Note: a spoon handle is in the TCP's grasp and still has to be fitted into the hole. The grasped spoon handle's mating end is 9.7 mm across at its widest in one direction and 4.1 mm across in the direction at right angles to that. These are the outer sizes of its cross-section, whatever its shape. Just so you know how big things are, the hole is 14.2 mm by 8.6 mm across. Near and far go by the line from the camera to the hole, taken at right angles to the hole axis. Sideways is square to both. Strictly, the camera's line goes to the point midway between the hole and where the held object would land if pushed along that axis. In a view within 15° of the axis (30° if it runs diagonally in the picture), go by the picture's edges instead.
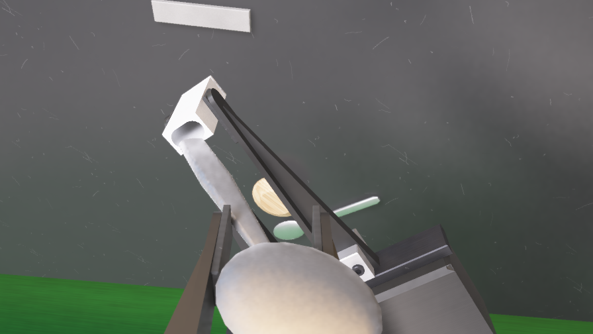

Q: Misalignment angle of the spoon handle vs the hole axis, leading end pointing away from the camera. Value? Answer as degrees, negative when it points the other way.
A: +21

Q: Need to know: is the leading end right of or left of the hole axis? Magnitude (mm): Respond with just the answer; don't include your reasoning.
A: right, 1.9 mm

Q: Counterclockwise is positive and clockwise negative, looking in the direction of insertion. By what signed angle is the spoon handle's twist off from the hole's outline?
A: -35°

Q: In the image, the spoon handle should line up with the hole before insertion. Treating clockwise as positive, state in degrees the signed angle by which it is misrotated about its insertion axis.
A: +35°

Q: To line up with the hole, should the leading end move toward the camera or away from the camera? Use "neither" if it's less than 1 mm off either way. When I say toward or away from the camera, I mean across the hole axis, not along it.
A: toward

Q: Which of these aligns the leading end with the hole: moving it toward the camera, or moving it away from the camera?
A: toward

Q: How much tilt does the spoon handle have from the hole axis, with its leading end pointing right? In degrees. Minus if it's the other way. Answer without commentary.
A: -13

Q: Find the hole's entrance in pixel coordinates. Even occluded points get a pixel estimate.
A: [187, 134]

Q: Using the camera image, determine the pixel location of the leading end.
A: [190, 141]

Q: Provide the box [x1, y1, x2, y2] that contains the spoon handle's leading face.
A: [182, 138, 197, 145]

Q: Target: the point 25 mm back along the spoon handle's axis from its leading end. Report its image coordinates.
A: [202, 159]

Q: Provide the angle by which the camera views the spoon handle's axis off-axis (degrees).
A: 17°

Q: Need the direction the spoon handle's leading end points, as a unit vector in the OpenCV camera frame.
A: [-0.34, -0.29, 0.90]

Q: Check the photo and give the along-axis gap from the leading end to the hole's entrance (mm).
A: 2.0 mm
